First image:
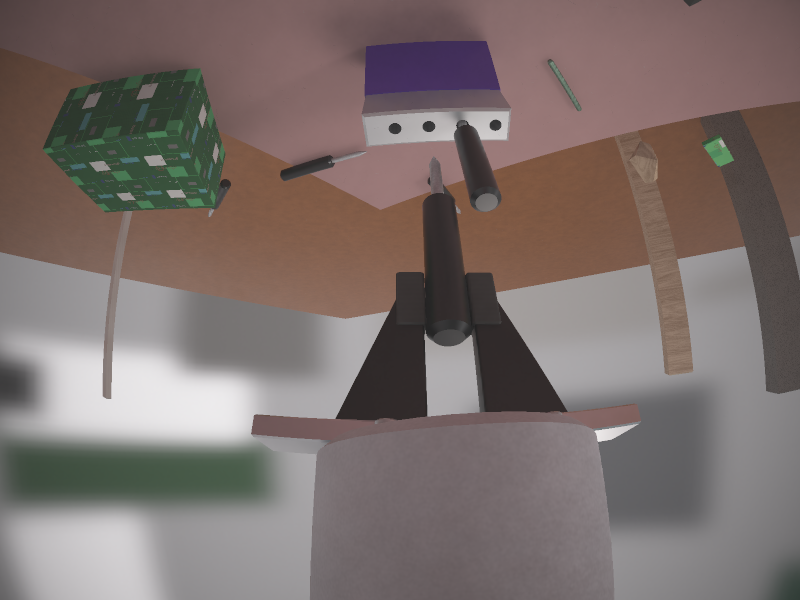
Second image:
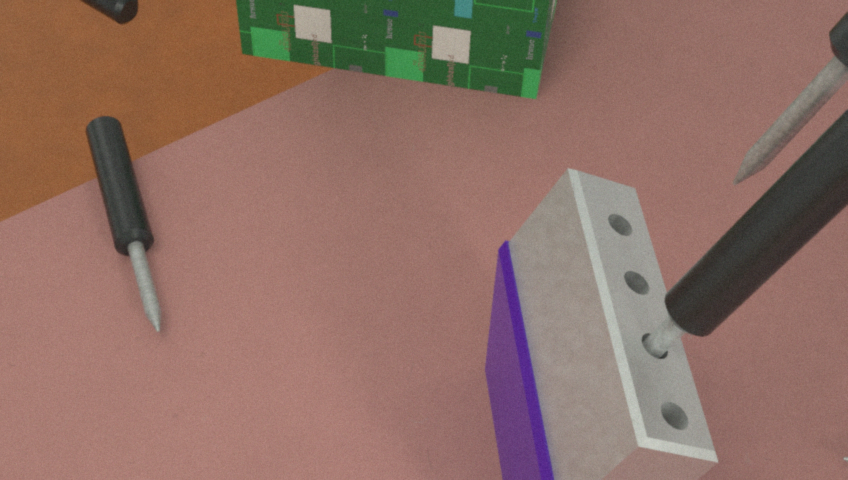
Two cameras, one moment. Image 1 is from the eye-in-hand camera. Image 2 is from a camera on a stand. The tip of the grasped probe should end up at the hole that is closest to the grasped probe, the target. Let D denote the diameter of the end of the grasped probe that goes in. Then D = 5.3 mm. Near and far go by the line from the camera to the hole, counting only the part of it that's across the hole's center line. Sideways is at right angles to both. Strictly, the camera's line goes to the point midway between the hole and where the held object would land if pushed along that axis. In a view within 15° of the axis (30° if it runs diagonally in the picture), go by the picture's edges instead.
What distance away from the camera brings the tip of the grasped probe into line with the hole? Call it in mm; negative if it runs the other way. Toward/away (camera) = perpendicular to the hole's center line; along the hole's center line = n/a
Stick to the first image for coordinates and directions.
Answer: 0.8
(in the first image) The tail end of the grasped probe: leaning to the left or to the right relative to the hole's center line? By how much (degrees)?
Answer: 1 degree left
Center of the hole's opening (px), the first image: (428, 126)
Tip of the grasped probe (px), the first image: (433, 156)
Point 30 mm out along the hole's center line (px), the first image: (432, 151)
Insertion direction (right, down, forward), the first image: [0.00, -0.79, 0.61]
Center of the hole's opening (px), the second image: (636, 282)
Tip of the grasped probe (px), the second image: (733, 184)
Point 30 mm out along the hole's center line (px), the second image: (712, 203)
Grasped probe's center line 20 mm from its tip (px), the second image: (792, 121)
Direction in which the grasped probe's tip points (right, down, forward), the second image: [-0.45, 0.64, 0.62]
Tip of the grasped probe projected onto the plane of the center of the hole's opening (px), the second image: (639, 283)
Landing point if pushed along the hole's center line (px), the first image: (428, 125)
